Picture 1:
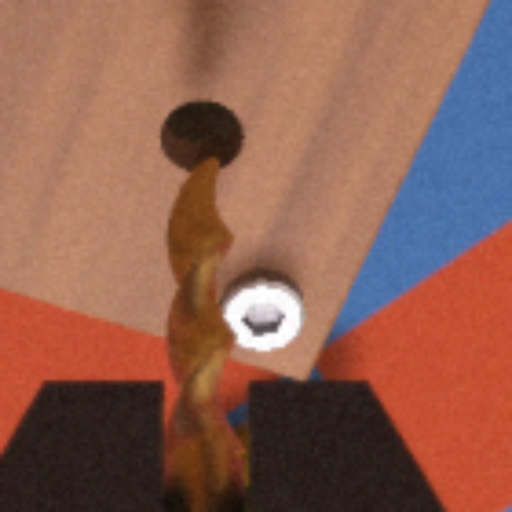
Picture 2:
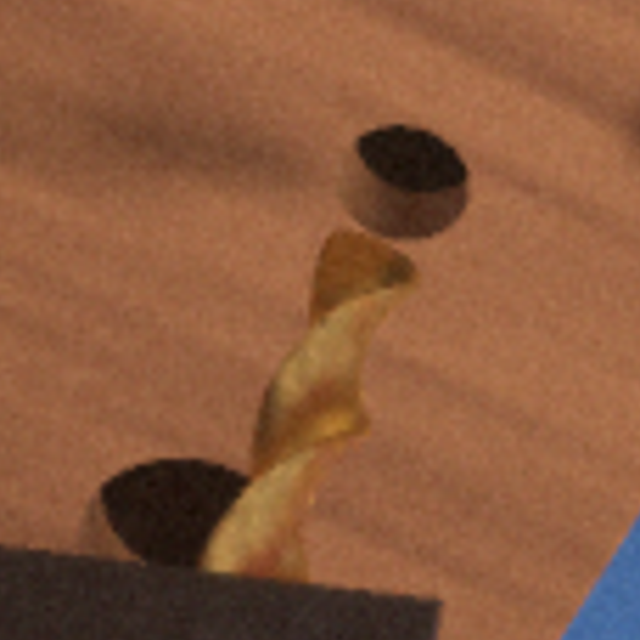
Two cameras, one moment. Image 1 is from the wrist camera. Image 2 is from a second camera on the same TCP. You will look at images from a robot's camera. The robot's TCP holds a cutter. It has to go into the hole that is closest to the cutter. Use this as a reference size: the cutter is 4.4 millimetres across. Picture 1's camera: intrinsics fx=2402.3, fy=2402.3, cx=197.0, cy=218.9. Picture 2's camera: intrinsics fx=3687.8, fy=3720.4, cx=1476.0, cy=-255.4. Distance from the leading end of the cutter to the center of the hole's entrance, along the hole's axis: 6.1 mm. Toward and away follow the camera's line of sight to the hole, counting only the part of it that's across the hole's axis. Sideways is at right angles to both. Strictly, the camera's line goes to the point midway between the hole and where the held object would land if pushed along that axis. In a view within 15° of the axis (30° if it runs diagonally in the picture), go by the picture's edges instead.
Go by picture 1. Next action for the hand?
It's lined up and straight, so push it straight in.

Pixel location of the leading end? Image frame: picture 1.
[200, 182]

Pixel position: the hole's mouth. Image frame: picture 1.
[202, 137]

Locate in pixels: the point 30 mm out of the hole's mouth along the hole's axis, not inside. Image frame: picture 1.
[202, 397]

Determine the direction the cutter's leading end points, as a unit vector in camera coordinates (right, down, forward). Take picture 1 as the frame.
[-0.01, -0.53, 0.85]

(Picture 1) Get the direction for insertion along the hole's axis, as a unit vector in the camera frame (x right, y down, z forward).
[0.00, -0.53, 0.85]

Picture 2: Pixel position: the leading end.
[374, 259]

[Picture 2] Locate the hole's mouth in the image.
[402, 183]

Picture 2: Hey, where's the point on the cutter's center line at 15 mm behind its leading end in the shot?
[299, 464]

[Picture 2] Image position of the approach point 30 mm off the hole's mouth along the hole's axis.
[248, 605]

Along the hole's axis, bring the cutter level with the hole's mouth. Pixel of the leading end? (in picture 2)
[401, 185]

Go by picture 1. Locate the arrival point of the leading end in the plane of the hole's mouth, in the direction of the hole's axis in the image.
[200, 136]
